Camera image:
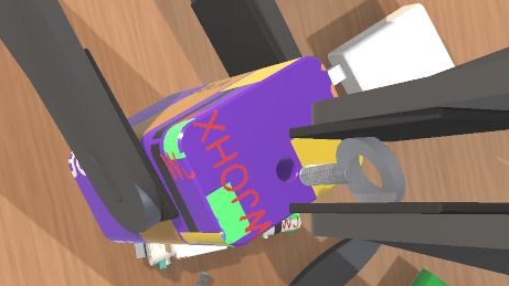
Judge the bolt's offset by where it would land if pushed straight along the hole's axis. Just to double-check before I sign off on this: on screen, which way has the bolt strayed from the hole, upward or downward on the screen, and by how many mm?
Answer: Downward, 1.3 mm
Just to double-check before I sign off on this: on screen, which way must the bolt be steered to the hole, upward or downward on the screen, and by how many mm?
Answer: Upward, 1.3 mm
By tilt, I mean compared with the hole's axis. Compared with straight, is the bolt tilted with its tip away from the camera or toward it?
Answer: It's tilted with its tip away from the camera.
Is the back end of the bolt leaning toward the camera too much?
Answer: Yes
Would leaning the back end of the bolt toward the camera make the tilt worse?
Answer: Yes
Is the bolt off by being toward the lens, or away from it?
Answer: Away from the lens, 2.5 mm.
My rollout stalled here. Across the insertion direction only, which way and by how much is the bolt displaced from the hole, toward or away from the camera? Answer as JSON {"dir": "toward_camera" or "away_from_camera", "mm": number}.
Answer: {"dir": "away_from_camera", "mm": 2.5}
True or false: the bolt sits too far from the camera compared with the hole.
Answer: True
